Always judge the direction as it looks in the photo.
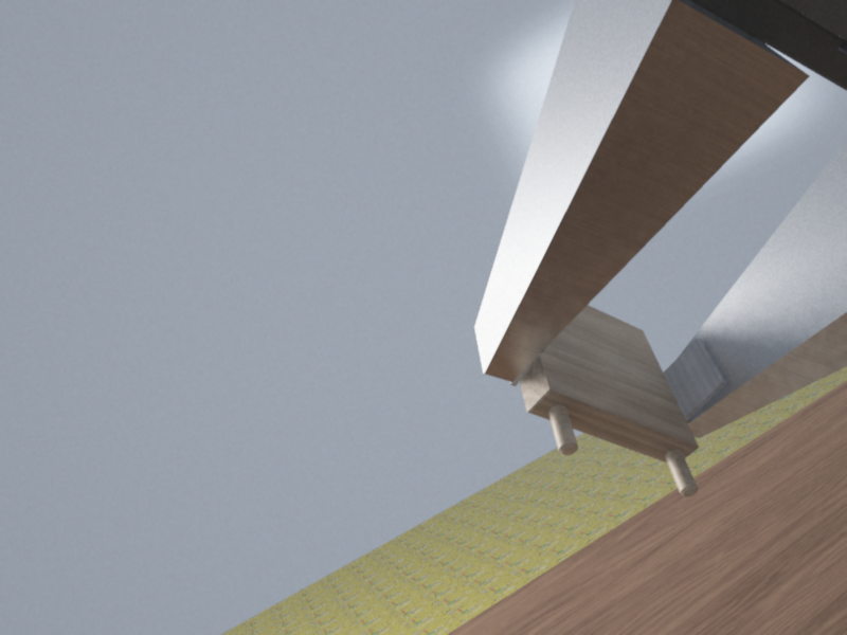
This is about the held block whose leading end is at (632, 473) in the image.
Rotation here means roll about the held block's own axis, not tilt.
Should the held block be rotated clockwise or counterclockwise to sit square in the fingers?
Counterclockwise
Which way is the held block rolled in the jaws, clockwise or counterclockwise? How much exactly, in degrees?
5° clockwise
